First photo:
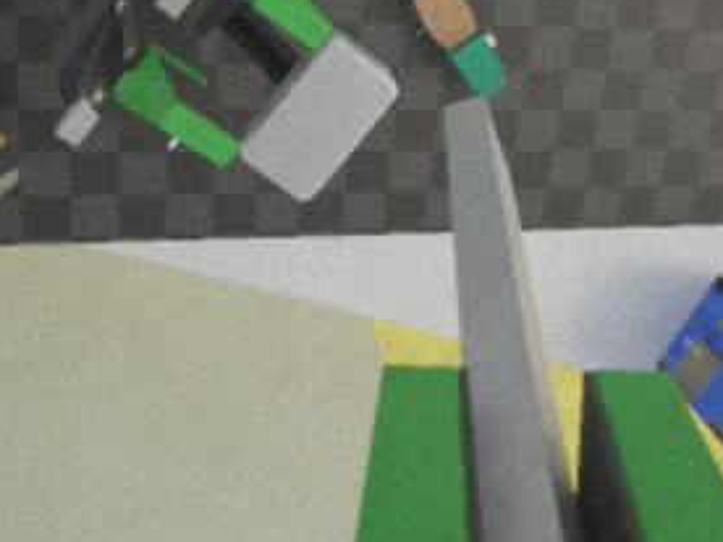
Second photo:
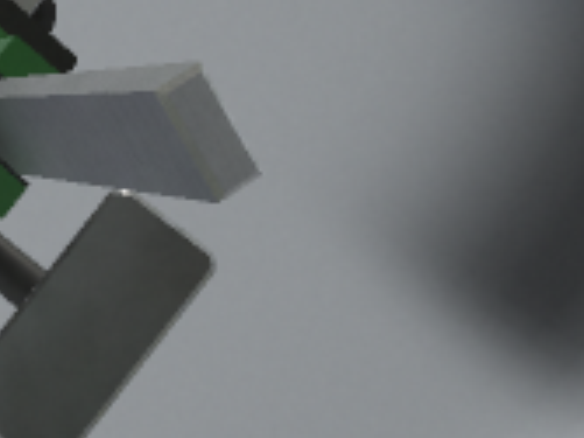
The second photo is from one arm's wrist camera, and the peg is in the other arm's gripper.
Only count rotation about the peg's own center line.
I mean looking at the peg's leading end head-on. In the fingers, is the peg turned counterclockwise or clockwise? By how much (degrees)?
18° clockwise
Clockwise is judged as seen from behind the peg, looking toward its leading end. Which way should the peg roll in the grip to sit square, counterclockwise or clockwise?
clockwise
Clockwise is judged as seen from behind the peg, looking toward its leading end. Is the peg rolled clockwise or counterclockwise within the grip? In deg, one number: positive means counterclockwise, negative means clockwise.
18
